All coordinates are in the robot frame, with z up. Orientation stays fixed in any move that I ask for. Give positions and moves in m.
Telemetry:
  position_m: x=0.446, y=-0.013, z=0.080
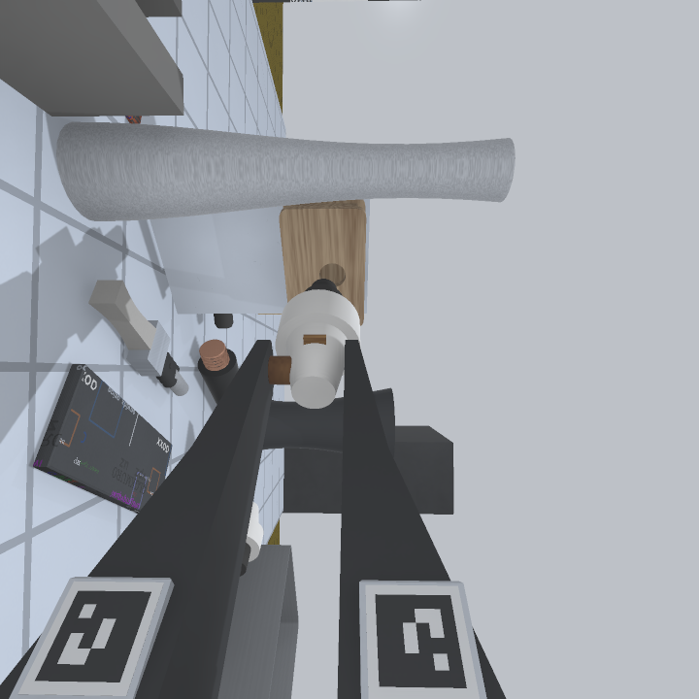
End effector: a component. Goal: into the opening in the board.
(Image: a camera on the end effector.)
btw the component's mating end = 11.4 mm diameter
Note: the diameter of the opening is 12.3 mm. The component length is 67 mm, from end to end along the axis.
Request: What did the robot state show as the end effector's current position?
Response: x=0.446, y=-0.013, z=0.080
